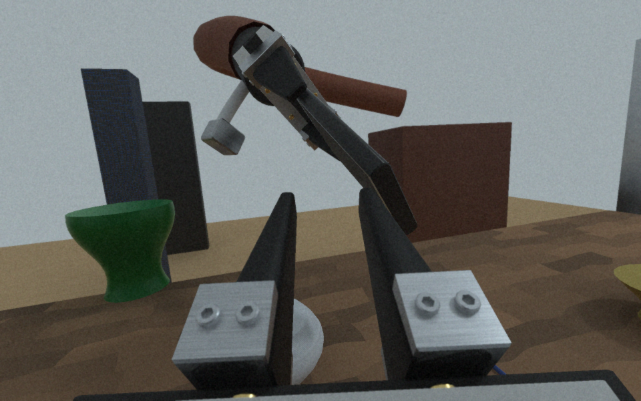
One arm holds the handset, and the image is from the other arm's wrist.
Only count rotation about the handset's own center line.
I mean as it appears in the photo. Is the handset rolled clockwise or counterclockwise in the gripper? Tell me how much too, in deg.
clockwise, 4.8°

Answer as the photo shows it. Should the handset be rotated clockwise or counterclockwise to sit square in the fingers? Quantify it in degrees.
counterclockwise, 4.8°

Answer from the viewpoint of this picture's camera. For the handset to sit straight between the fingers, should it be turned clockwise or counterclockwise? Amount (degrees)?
counterclockwise, 4.8°
